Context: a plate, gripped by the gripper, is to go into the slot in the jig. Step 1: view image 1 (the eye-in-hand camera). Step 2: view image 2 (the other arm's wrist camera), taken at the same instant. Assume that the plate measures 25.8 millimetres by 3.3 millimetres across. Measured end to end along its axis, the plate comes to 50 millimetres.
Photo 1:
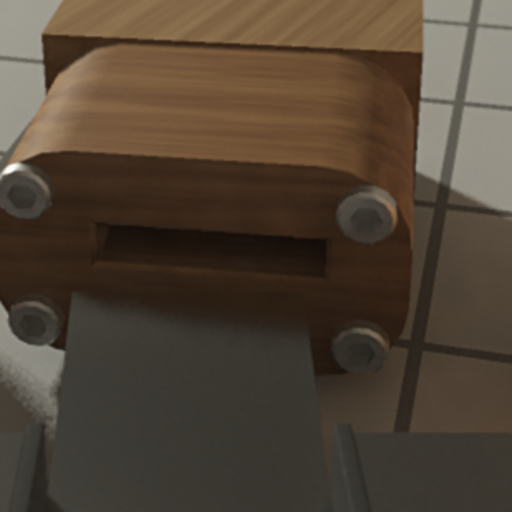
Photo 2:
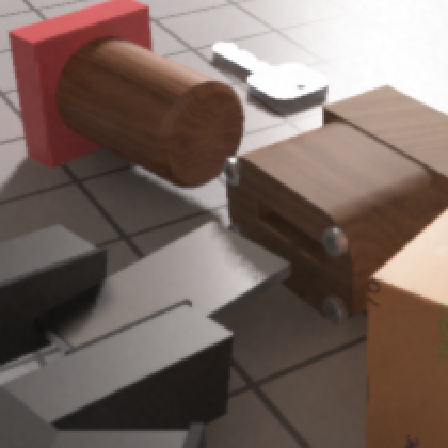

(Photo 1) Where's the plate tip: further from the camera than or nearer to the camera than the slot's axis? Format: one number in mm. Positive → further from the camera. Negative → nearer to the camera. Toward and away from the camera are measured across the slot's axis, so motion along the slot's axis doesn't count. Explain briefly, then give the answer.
Photo 1: tip at [187, 303], slot at [208, 253]
Photo 2: tip at [251, 246], slot at [289, 233]
Let g be the gap along the axis, d the offset away from photo 1's camera, and s the offset to the right in photo 1
s ≈ -0.9 mm
In photo 1 it looks 6.0 mm out along the axis: 0.57 g + 0.82 d = 6.0
In photo 2 it looks 9.3 mm out along the axis: 0.87 g + 0.38 d - 0.3 s = 9.3
Solving: g = 10.3 mm, d = 0.1 mm
=> 0.1
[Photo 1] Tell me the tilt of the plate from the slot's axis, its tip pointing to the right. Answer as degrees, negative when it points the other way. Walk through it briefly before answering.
Tip at [187, 303]
30 mm back along its center line: [188, 498]
If it were straight, that would be at [136, 493]
The difference has a component of 52.5 px to the right
At about 10.84 px/mm, that's 52.5 / 10.84 = 4.8 mm
Its rear end leans asin(4.8 / 30) = 9° that way, so its tip points to the left
=> -9
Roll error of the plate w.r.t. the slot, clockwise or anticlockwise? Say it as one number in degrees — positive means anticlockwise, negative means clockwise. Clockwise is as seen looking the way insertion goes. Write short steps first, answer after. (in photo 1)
Across its tip, its midline runs from [73, 303] to [301, 303]
Matched to the slot, that would run from [73, 305] to [301, 300]
So it's rolled about 1° clockwise
=> -1
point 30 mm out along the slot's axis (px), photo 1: [165, 419]
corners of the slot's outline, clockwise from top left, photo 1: [93, 225], [326, 242], [325, 281], [95, 263]
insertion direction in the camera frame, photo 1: [0.16, -0.43, 0.89]
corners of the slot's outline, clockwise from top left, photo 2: [255, 199], [325, 249], [326, 269], [256, 218]
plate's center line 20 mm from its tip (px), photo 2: [185, 285]
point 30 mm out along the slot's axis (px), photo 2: [179, 280]
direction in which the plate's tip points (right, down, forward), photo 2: [0.64, -0.36, 0.68]
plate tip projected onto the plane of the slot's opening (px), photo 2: [287, 231]
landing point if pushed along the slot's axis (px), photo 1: [201, 252]
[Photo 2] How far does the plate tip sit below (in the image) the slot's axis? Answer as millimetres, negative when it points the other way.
-0.5
